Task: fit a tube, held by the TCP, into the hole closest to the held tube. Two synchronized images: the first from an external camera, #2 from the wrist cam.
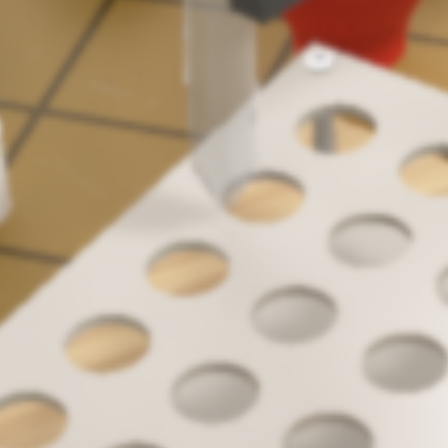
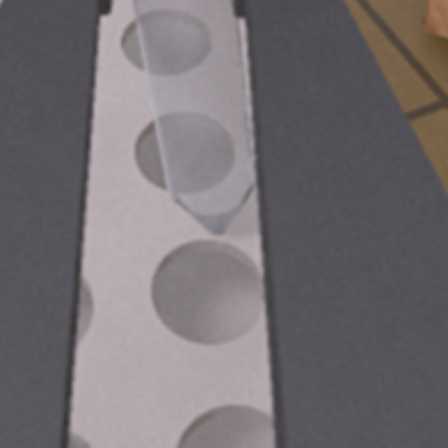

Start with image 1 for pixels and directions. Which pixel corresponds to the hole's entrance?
(263, 196)
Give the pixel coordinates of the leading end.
(226, 203)
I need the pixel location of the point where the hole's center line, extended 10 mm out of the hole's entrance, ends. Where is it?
(260, 156)
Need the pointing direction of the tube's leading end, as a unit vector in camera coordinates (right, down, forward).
[0.04, 0.69, 0.73]
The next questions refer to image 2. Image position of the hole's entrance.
(208, 289)
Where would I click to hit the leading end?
(217, 226)
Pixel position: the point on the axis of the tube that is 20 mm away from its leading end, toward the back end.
(204, 136)
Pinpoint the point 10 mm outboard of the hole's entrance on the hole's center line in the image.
(207, 249)
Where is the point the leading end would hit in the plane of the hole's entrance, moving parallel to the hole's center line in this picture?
(217, 238)
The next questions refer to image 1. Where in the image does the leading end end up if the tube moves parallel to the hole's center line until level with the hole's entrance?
(227, 215)
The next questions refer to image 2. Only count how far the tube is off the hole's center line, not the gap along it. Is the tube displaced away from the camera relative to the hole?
Yes
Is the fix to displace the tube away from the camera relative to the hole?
No
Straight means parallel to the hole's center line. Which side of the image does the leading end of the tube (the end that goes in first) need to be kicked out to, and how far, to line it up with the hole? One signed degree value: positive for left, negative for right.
5°
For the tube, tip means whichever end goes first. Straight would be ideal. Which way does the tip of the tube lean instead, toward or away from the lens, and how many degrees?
Toward the lens, 2°
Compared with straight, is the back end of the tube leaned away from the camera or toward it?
Away from the camera
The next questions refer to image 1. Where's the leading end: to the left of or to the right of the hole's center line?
Left
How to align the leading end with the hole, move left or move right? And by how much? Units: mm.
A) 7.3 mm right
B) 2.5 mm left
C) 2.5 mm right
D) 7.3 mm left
A
